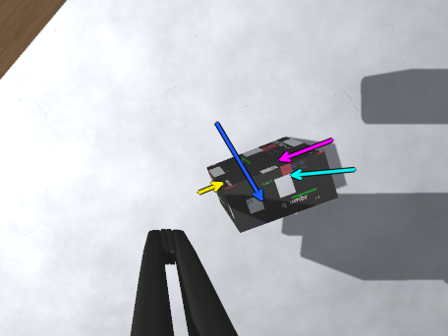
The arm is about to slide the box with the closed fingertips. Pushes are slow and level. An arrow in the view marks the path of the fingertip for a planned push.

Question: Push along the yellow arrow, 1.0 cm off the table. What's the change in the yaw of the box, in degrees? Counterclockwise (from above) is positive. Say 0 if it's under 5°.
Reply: 0
